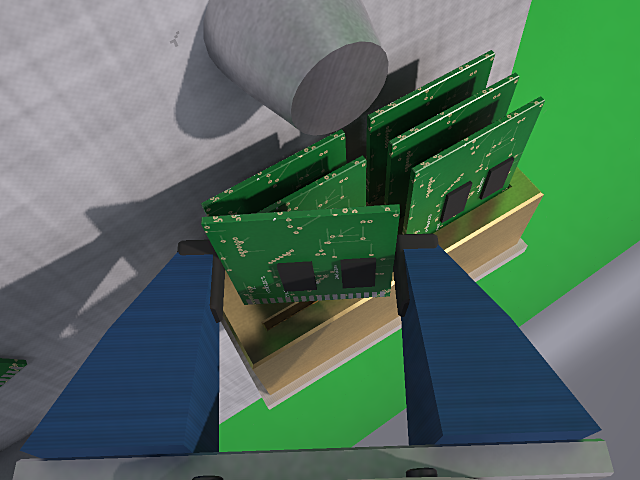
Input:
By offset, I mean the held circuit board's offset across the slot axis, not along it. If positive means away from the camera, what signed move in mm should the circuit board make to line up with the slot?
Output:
+5.6 mm
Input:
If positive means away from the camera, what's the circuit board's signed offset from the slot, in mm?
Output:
-5.6 mm
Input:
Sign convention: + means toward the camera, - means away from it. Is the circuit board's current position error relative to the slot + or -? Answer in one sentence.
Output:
The error is +.
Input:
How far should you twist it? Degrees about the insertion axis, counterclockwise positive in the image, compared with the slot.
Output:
+29.0
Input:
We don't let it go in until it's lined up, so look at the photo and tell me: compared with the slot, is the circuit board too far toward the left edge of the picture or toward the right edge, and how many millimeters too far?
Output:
Toward the left edge, 2.7 mm
